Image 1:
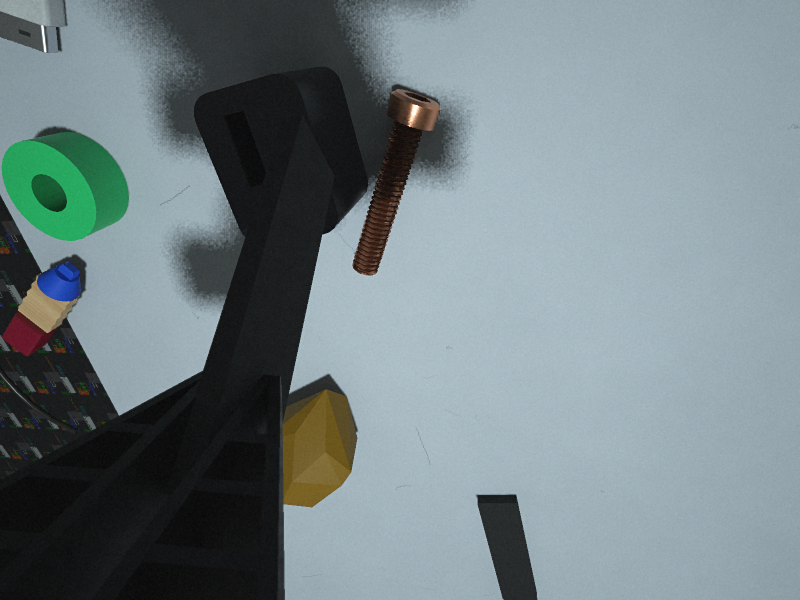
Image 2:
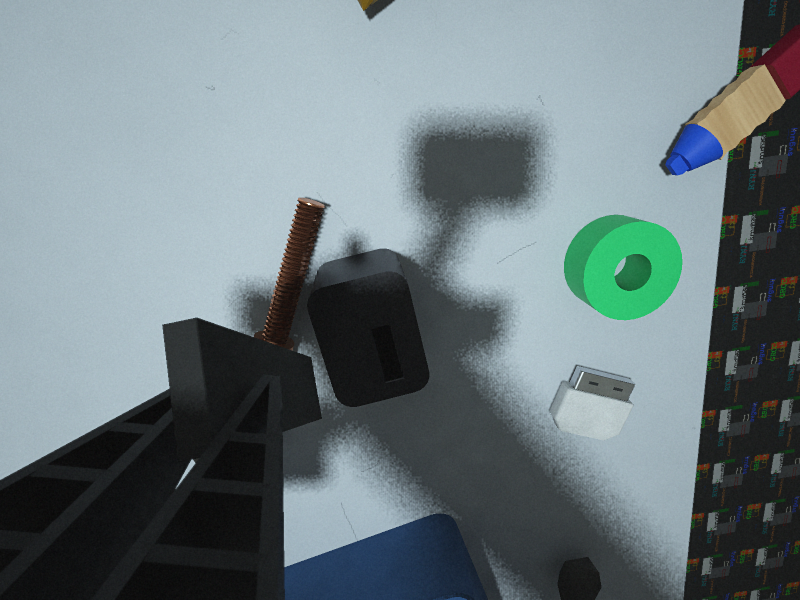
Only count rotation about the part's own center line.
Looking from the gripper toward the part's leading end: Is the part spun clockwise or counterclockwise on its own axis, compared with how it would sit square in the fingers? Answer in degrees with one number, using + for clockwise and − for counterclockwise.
-16
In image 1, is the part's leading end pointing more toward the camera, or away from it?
away
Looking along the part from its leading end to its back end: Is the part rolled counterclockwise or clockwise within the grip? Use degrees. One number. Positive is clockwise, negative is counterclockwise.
16
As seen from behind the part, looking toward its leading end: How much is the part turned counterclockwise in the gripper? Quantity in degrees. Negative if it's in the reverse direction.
16
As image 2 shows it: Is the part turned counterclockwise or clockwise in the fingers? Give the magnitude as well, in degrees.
16° counterclockwise
